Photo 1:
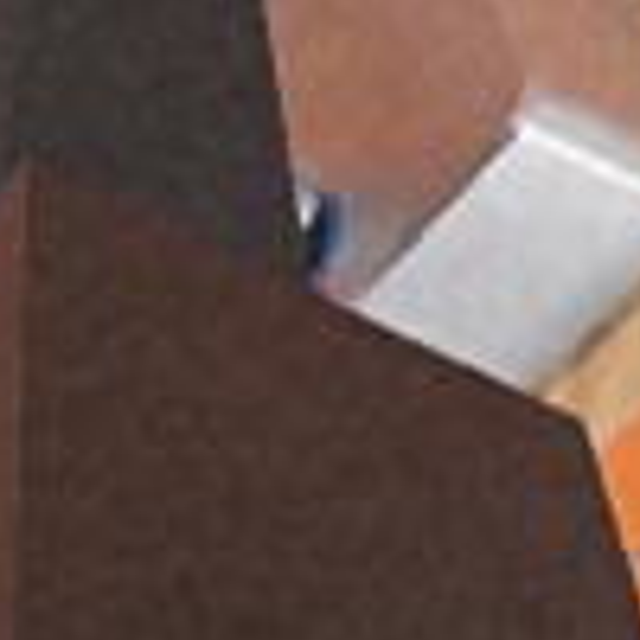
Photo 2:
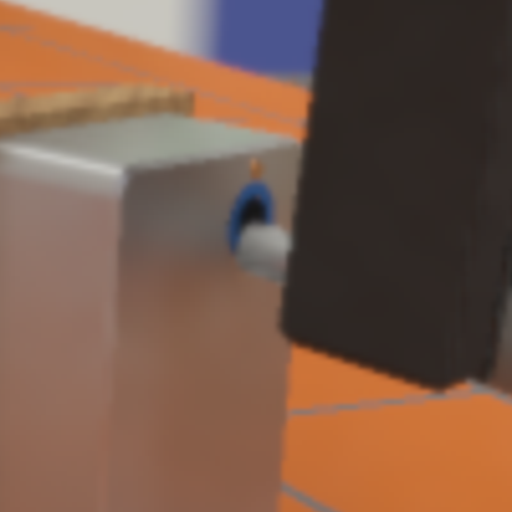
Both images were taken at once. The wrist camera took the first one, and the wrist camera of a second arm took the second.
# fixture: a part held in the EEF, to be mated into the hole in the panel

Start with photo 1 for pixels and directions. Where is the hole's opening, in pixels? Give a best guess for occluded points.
(306, 246)
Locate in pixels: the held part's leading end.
(310, 208)
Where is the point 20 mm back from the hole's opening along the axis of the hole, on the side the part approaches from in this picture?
(85, 151)
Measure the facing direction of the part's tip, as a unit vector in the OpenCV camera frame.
[0.87, 0.45, 0.21]
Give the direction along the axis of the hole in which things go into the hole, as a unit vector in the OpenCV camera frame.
[0.85, 0.40, 0.34]
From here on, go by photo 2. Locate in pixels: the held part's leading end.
(244, 243)
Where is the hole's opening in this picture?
(251, 222)
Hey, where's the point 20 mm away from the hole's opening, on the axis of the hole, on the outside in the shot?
(408, 256)
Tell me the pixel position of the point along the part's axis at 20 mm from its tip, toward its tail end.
(401, 301)
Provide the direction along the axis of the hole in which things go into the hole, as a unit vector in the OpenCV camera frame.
[-0.85, -0.26, 0.45]
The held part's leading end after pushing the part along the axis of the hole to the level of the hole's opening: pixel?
(239, 242)
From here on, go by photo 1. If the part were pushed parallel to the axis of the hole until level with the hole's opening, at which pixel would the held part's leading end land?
(316, 211)
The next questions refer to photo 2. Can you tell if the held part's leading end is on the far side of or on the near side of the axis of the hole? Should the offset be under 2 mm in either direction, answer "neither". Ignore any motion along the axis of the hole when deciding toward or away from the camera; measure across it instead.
neither
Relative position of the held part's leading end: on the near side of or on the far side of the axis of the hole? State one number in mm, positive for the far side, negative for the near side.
-1.5
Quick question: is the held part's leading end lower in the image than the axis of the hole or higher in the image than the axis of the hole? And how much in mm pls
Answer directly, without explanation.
2.4 mm lower
